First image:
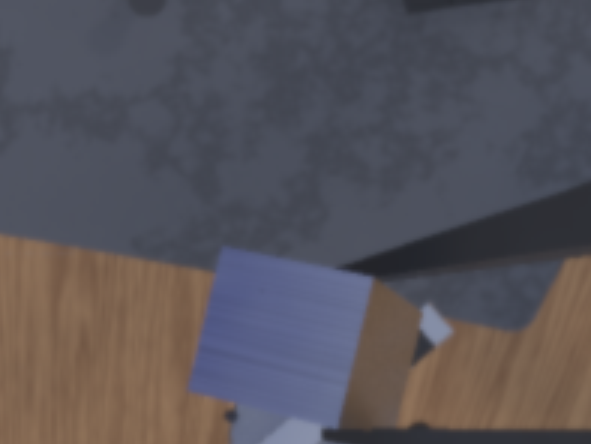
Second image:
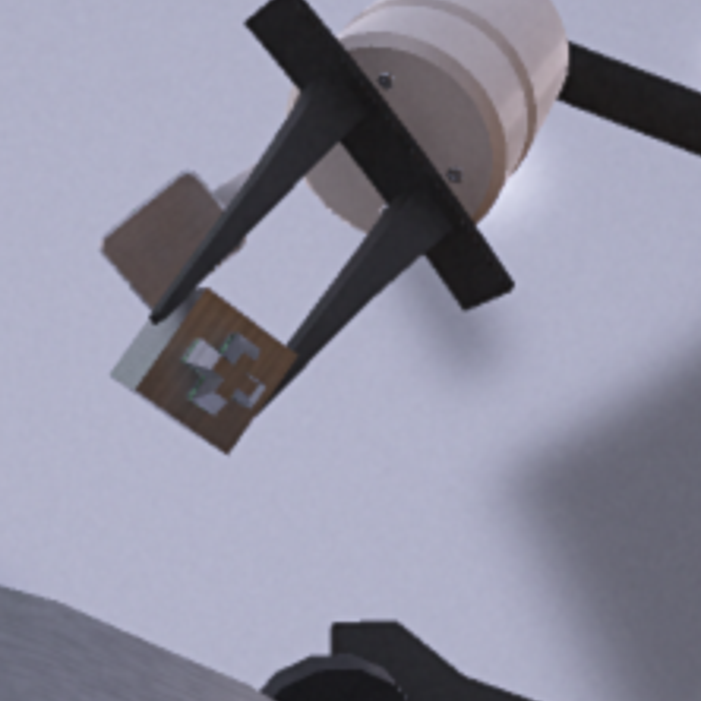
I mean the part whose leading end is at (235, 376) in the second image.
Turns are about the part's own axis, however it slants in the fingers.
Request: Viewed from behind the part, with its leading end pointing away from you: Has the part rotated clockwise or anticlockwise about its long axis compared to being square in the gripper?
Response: Clockwise
